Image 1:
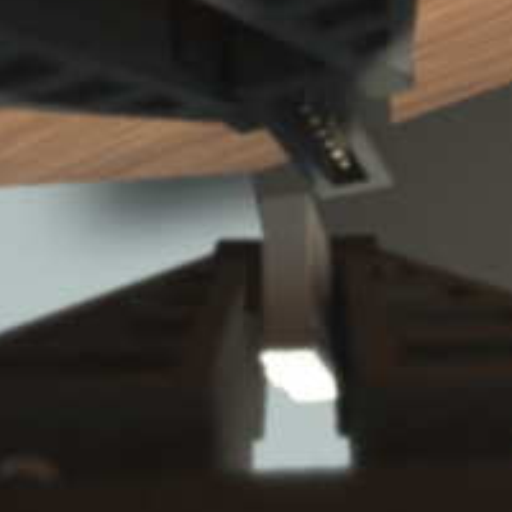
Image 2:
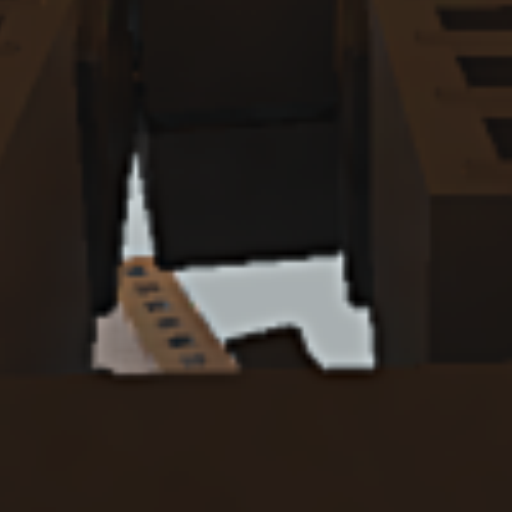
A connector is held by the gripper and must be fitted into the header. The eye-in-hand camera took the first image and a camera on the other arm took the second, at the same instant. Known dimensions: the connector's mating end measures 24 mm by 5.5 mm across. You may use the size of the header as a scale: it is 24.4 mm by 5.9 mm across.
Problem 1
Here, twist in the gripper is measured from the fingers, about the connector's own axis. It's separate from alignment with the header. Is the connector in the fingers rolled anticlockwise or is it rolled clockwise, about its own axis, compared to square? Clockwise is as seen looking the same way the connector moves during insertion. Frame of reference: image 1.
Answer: anticlockwise
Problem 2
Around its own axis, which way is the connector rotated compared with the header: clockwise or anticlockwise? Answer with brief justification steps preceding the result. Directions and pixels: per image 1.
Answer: Across its leading end, its midline runs from [280, 232] to [323, 229]
Matched to the header, that would run from [282, 233] to [322, 228]
So it's rolled about 11° clockwise
Answer: clockwise
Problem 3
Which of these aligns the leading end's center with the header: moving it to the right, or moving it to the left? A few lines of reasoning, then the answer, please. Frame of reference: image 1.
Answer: Leading end at [302, 231], header at [322, 143]
Gap along the axis ≈ 10.4 mm
Pushed straight in, it lands at [300, 159]
Its miss has a component of 23.0 px to the left
Scale that way ≈ 7.73 px/mm
Offset = 23.0 / 7.73 = 3.0 mm
Answer: right
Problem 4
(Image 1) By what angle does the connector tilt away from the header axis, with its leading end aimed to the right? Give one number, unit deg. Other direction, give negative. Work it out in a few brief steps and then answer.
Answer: Leading end at [302, 231]
10 mm back along its center line: [302, 305]
If it were straight, that would be at [304, 303]
The difference has a component of 1.7 px to the left
At about 8.08 px/mm, that's 1.7 / 8.08 = 0.2 mm
Its back end leans asin(0.2 / 10) = 1° that way, so its leading end points to the right
Answer: 1
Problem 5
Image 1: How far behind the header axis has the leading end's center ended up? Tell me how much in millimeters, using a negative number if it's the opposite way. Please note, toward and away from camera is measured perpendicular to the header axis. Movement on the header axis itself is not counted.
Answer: 4.1
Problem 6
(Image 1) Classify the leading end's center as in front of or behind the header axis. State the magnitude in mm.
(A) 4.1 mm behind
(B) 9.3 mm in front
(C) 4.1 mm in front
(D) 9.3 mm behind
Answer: A
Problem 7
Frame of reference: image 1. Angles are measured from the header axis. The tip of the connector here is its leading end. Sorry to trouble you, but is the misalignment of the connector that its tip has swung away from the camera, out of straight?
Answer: No
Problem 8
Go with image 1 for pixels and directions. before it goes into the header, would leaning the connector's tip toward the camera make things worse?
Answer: yes
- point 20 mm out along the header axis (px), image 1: [328, 287]
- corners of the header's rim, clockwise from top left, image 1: [264, 99], [311, 88], [372, 180], [332, 188]
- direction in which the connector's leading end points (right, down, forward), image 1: [-0.02, -0.95, 0.31]
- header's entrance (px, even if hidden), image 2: [226, 188]
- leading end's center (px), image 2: [169, 322]
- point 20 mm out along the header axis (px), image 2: [239, 462]
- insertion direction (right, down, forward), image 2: [-0.03, -0.97, -0.26]
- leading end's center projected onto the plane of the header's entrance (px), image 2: [161, 180]
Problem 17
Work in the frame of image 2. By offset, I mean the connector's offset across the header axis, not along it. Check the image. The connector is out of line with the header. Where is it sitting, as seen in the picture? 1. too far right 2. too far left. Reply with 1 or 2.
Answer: 2
